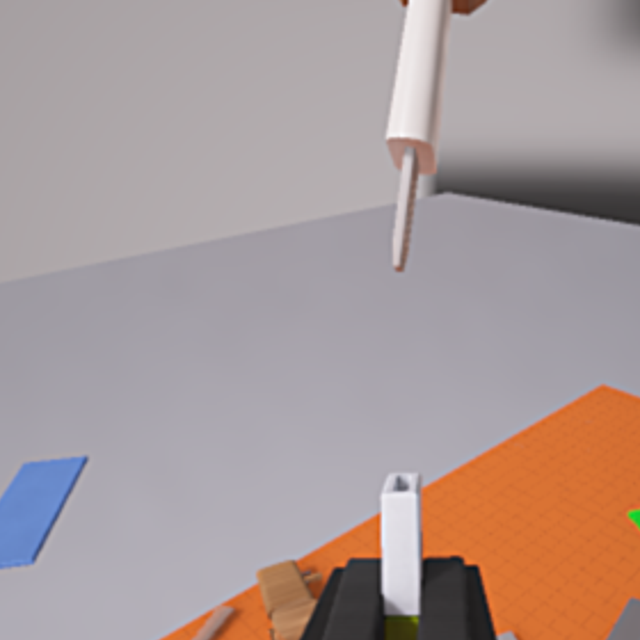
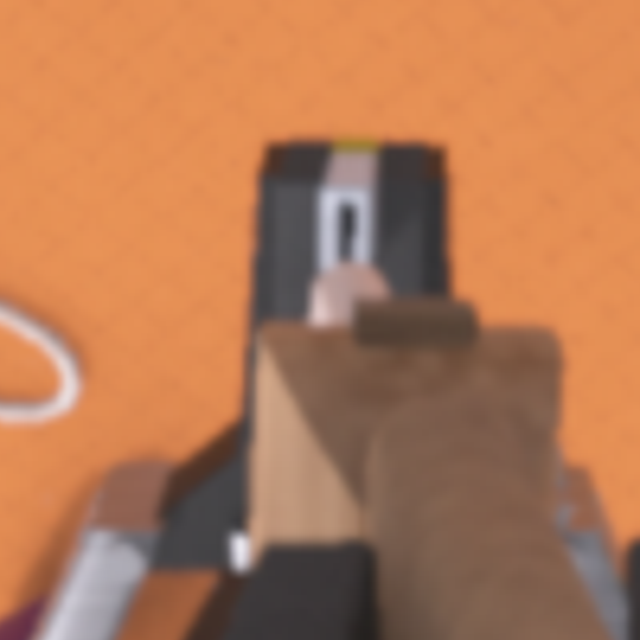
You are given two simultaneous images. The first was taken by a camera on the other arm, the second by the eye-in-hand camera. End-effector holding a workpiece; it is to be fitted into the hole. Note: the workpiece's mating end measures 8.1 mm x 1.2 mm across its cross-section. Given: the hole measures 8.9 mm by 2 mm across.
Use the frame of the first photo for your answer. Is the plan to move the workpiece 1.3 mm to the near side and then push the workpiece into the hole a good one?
No. Swing the workpiece's back end 8.5° left and 2.5° to the near side, pivoting on its leading end. Then make that move, and slide it straight in.
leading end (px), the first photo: (398, 269)
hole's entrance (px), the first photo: (402, 482)
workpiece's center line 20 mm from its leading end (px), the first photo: (419, 107)
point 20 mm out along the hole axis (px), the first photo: (399, 323)
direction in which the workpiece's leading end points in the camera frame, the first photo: [-0.13, 0.99, 0.04]
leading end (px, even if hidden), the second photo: (330, 314)
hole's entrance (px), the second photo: (346, 244)
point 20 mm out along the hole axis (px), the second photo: (334, 305)
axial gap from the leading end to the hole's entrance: 26.7 mm
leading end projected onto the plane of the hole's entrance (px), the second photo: (346, 230)
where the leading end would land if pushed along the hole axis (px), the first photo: (402, 480)

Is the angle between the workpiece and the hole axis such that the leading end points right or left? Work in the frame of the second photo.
left

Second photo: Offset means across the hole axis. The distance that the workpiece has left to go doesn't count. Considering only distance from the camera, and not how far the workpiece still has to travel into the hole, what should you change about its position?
Move it farther from the camera

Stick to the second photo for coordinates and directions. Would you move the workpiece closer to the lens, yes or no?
No
